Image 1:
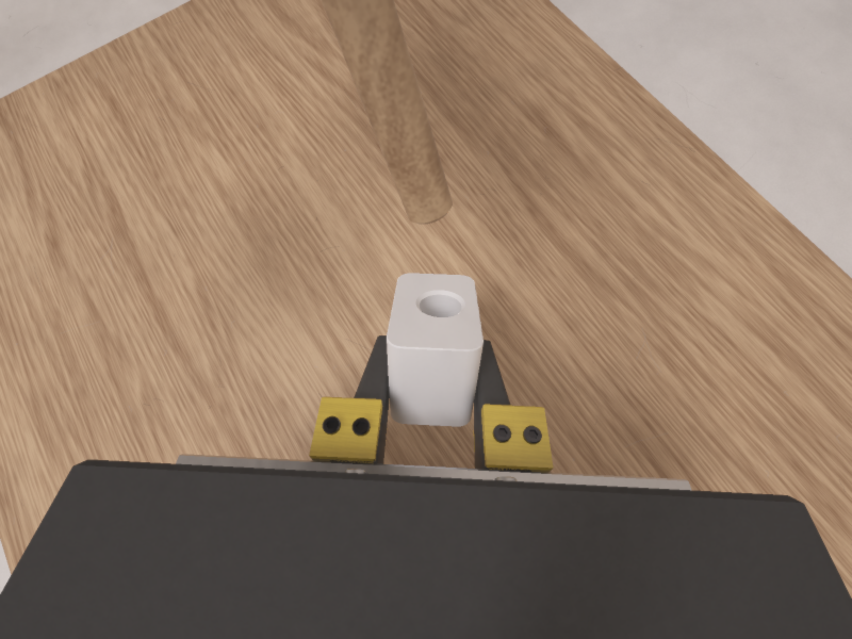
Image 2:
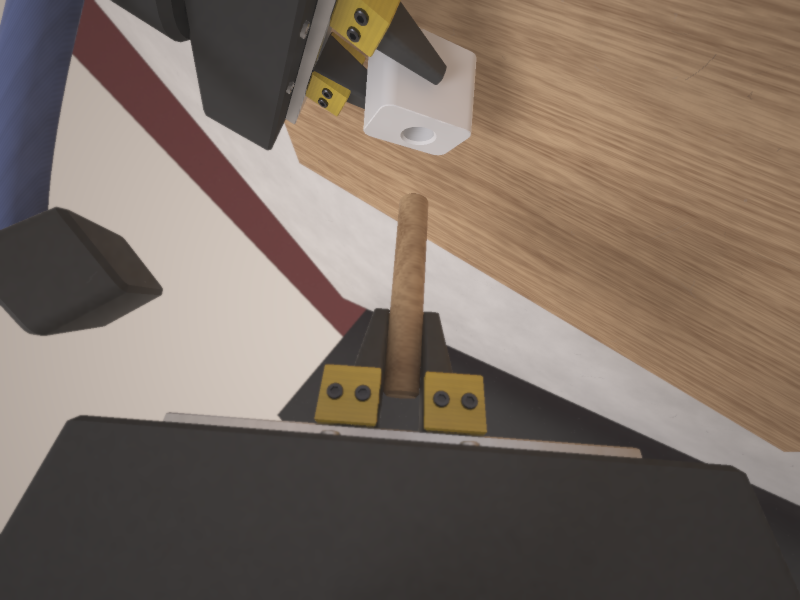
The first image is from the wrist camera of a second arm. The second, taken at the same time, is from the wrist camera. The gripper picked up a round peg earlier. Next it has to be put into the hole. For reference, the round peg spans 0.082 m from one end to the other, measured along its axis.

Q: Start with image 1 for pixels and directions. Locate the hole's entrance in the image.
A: (440, 303)
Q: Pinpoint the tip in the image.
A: (431, 213)
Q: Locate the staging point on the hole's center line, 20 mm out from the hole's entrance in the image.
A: (444, 245)
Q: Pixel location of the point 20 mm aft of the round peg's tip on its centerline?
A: (405, 138)
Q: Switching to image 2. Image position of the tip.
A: (414, 201)
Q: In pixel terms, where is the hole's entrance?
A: (418, 136)
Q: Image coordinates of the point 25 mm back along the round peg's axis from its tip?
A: (410, 251)
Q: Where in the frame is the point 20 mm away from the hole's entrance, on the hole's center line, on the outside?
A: (415, 181)
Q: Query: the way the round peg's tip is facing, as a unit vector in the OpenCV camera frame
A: [0.07, -0.93, 0.37]
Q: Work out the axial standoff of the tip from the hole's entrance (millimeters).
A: 30.1
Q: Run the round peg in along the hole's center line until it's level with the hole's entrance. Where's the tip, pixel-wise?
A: (418, 131)
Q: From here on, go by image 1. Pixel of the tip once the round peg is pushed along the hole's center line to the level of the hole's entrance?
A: (427, 305)
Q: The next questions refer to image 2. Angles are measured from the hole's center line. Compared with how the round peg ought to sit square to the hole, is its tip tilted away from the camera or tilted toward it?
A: Away from the camera
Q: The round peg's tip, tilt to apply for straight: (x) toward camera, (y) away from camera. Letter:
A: x
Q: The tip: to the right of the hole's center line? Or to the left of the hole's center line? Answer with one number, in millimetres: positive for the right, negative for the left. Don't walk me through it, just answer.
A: +0.1
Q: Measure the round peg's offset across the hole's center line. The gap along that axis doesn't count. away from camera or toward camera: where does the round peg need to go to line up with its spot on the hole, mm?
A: away from camera, 4.5 mm
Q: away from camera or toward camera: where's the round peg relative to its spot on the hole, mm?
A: toward camera, 4.5 mm
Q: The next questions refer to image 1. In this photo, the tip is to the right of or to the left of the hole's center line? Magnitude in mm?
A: 4.0 mm left
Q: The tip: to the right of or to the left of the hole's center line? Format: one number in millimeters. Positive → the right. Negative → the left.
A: -4.0
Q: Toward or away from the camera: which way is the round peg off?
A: Toward the camera
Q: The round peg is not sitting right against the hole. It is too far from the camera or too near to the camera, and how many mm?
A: Too near to the camera, by 2.0 mm.
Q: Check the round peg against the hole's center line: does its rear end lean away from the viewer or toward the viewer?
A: toward
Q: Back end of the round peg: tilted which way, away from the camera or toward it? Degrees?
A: Toward the camera, 10°
